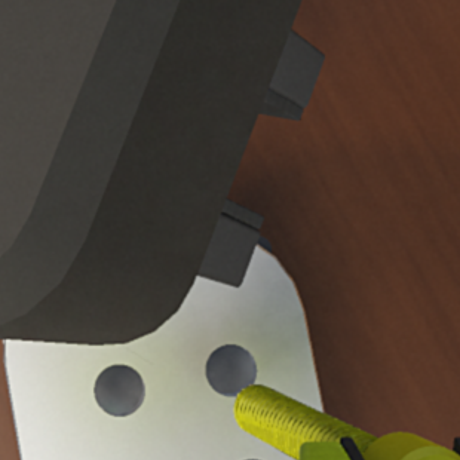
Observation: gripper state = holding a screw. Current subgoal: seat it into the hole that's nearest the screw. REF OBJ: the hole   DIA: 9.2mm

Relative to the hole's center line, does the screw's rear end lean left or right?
right

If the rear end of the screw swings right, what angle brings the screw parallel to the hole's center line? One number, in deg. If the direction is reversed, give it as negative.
-12.0

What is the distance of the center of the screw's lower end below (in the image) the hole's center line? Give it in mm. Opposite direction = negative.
2

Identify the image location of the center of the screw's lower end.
[255, 408]

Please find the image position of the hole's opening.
[231, 370]

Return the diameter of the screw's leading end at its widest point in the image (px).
49 px

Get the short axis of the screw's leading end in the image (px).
44 px

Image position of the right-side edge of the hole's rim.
[257, 370]

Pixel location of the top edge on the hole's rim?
[230, 344]

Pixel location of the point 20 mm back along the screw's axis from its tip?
[317, 440]

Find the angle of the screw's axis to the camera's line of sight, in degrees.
27.8 degrees

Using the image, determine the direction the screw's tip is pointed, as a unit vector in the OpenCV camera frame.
[-0.21, 0.07, 0.98]

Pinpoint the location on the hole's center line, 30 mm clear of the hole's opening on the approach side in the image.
[274, 407]

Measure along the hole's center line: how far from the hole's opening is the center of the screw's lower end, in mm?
20 mm

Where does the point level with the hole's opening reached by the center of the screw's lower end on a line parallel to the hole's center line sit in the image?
[228, 383]

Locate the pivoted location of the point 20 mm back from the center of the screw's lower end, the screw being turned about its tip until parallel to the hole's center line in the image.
[288, 439]
